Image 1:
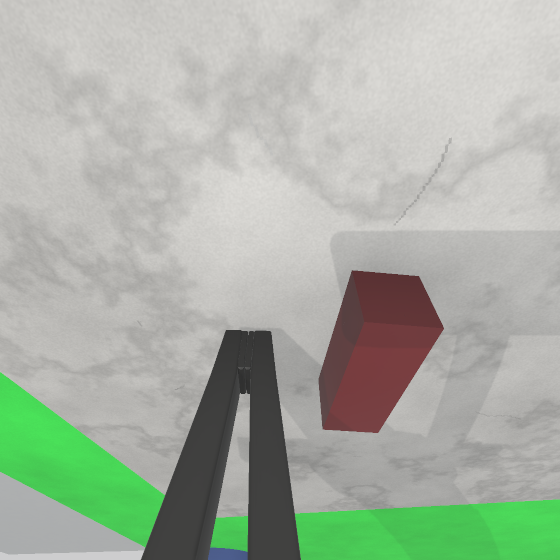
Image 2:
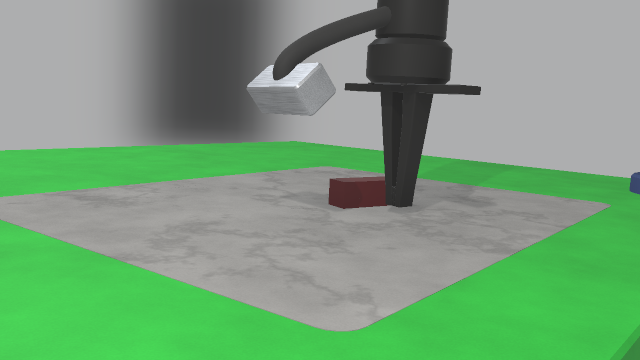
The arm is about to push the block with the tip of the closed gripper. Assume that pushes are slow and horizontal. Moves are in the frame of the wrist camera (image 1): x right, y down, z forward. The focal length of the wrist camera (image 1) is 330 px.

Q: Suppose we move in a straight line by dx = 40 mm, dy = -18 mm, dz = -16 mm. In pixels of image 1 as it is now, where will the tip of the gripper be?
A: (379, 294)

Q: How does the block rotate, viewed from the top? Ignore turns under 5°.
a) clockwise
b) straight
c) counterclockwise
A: a

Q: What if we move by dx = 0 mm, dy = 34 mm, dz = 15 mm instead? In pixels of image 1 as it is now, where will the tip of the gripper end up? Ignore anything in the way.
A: (252, 422)
